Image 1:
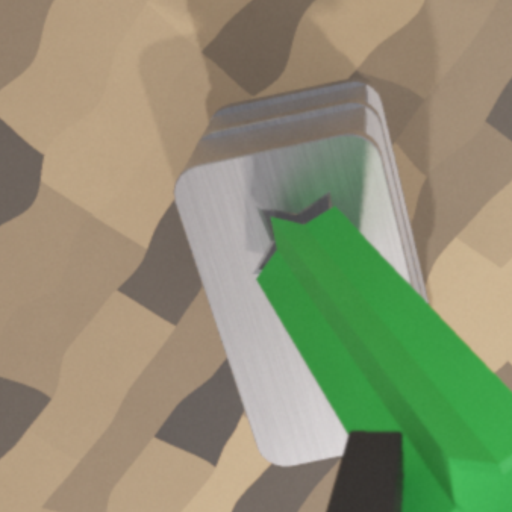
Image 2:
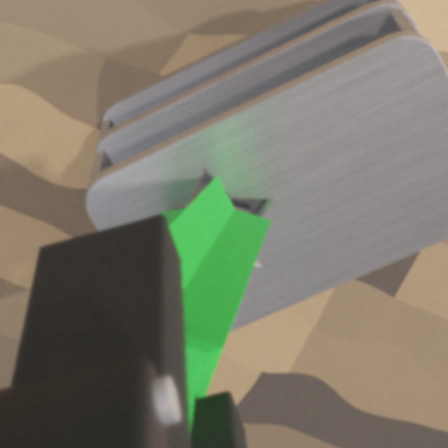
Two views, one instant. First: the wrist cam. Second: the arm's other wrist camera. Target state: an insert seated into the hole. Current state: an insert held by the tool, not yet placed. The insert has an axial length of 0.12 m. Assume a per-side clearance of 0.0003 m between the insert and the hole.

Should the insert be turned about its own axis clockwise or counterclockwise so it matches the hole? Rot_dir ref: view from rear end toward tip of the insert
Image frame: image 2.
Counterclockwise
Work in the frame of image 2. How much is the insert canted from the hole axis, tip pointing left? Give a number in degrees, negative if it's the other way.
-7
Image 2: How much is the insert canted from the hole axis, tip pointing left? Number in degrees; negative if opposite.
-7
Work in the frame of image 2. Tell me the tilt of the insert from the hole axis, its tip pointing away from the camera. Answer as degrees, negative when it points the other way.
19
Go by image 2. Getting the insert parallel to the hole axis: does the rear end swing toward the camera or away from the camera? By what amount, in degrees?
19° away
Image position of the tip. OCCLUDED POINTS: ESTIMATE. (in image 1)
(305, 251)
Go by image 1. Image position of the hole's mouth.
(305, 244)
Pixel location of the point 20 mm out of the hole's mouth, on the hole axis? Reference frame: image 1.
(300, 277)
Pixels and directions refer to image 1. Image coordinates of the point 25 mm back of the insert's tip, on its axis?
(332, 286)
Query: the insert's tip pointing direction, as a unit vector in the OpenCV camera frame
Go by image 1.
[-0.41, -0.29, 0.86]
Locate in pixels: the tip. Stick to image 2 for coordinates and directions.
(215, 233)
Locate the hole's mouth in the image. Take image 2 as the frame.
(215, 225)
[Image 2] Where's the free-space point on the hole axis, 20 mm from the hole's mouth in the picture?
(216, 264)
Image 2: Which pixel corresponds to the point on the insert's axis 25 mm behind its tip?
(203, 250)
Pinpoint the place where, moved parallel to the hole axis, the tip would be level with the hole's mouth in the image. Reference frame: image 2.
(215, 225)
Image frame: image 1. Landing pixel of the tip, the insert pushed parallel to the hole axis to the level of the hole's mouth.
(306, 245)
